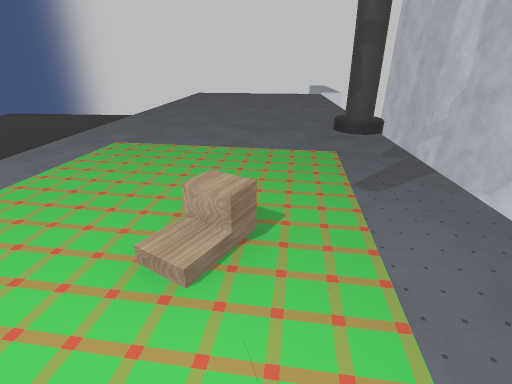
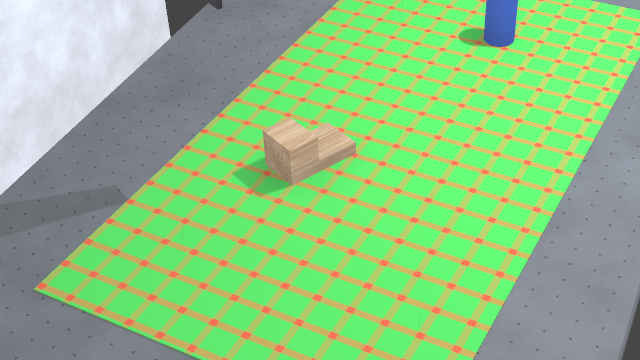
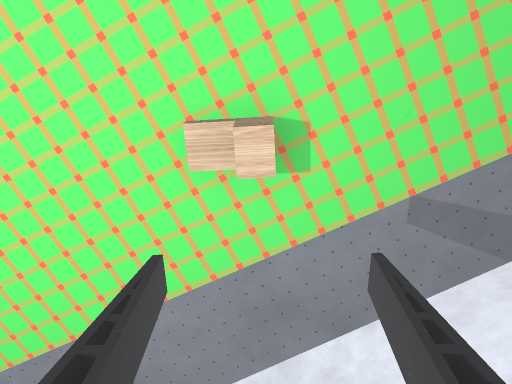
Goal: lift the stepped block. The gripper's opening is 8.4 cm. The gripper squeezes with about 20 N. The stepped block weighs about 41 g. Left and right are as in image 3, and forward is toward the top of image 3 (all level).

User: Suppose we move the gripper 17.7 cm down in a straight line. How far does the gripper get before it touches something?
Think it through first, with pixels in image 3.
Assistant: Path of the gripper's tip: (266, 272) to (265, 156)
Height above the table: 17.7 cm to 0.0 cm
After 16.5 cm, a finger hits the stepped block at (210, 151).
Answer: About 16.5 cm
